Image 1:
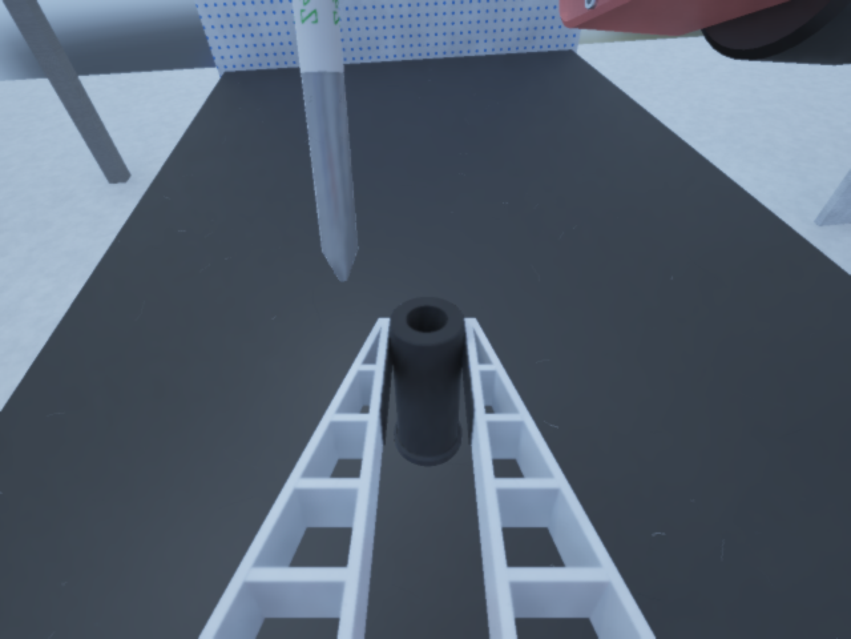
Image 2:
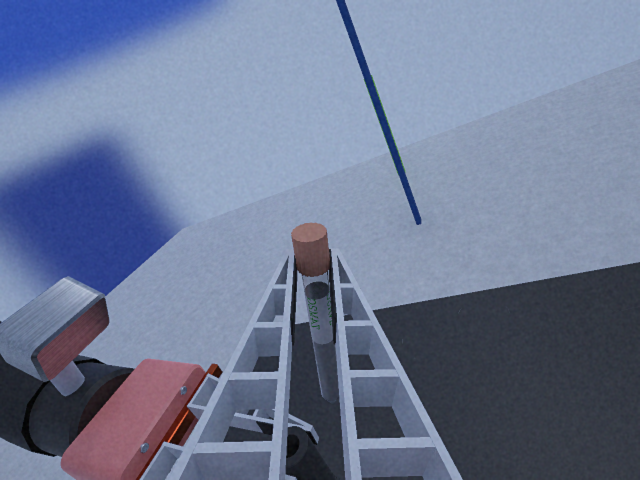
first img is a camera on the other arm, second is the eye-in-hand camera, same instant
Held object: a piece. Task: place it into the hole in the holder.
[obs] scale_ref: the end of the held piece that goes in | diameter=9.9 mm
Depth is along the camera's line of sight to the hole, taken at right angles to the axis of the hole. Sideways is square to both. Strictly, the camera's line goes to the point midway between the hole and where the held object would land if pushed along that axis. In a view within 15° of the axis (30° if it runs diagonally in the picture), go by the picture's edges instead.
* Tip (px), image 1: [343, 279]
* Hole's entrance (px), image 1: [426, 318]
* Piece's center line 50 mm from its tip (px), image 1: [323, 81]
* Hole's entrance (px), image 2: [289, 445]
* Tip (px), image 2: [332, 401]
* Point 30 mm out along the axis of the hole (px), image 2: [262, 409]
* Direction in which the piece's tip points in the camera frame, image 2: [0.09, 0.83, 0.55]
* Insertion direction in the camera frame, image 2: [0.34, 0.82, 0.46]
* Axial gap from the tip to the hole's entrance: 1.1 mm
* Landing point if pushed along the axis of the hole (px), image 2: [333, 402]
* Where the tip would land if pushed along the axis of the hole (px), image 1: [343, 283]

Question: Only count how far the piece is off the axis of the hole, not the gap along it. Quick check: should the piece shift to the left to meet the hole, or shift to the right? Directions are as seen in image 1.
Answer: It should shift to the right.

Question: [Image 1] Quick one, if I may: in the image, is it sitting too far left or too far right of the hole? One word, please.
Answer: left

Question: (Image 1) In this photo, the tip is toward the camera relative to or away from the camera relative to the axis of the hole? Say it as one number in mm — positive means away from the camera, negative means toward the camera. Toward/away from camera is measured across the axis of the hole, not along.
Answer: +19.0

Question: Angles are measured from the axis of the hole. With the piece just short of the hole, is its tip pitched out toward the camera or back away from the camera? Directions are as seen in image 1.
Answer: Out toward the camera

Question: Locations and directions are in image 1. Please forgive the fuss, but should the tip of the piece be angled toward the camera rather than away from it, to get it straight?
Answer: No
